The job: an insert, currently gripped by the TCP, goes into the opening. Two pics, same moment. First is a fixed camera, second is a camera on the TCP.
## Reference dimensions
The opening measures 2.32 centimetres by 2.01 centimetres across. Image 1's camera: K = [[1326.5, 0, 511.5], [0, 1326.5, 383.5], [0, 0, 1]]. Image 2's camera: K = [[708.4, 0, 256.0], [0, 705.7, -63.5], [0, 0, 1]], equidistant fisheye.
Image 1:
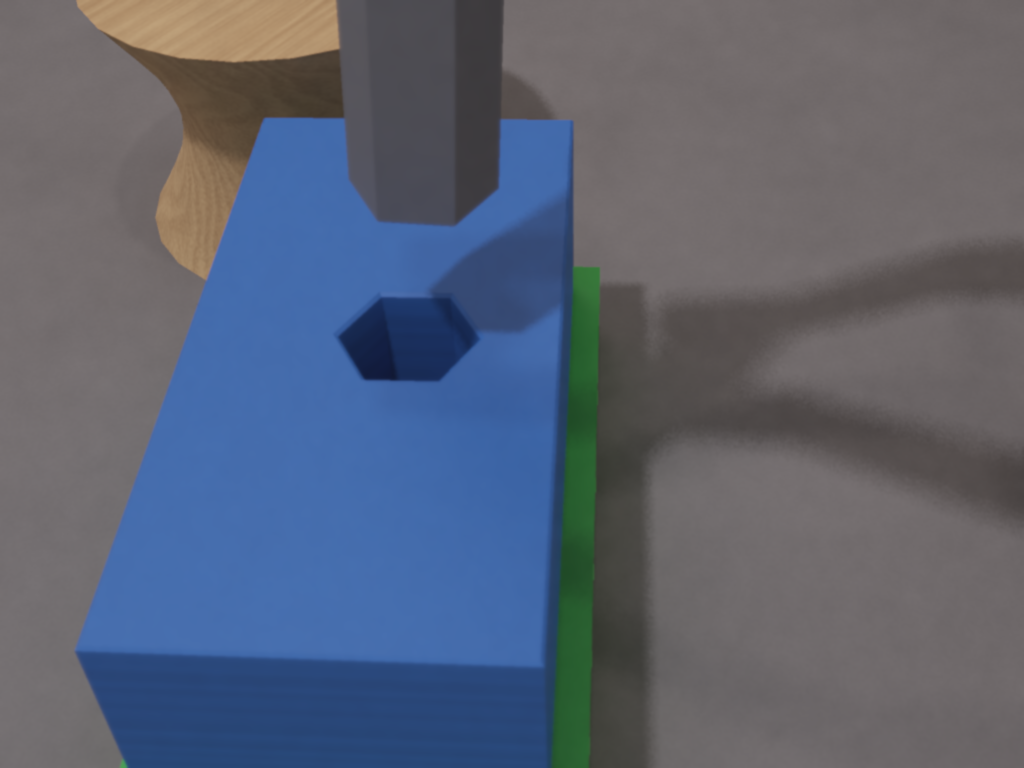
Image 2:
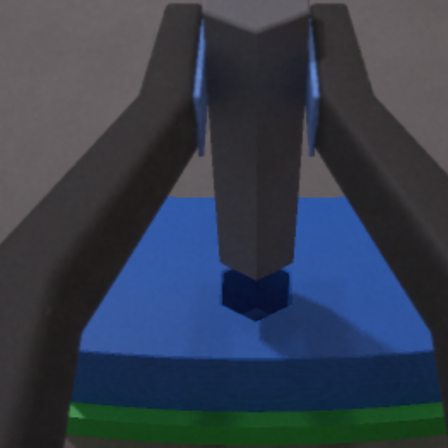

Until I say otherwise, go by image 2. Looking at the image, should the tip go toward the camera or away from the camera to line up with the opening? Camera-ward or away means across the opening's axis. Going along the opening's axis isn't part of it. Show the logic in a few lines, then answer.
Image 2: tip at (256, 246), opening at (256, 288)
Image 1: tip at (423, 186), opening at (408, 335)
Let g be the gap along the axis, d the offset away from image 2's camera, and s the offset to the right in image 2
s ≈ 0.1 mm
In image 2 it looks 11.4 mm out along the axis: 0.53 g + 0.85 d = 11.4
In image 1 it looks 21.3 mm out along the axis: 0.75 g + 0.13 d + 0.65 s = 21.3
Solving: g = 29.1 mm, d = -4.8 mm
=> away
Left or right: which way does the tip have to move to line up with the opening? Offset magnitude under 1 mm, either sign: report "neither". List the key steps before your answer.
Tip at (256, 246), opening at (256, 288)
Gap along the axis ≈ 29.1 mm
Pushed straight in, it lands at (256, 301)
Its miss has a component of 0.4 px right
Scale that way ≈ 3.38 px/mm
Offset = 0.4 / 3.38 = 0.1 mm
=> neither
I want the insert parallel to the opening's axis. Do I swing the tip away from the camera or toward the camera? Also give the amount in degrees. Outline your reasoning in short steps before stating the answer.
If it were straight, the insert would be seen about 35° from end-on
It's seen about 32° from end-on
Its upper end leans 35 - 32 = 3° toward the camera, so its tip points away from the camera
=> toward, 3°
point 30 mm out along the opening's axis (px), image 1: (390, 181)
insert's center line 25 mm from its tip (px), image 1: (420, 32)
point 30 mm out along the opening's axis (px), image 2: (256, 230)
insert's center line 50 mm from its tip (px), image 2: (256, 124)
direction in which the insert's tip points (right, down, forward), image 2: [0.00, 0.84, 0.54]
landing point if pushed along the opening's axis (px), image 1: (437, 335)
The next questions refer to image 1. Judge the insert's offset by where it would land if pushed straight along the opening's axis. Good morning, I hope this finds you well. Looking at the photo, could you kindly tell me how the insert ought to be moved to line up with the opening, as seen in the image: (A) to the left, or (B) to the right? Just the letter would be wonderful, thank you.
A
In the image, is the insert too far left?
No
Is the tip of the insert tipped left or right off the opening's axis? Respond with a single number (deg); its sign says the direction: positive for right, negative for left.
-3
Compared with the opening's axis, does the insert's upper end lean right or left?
right
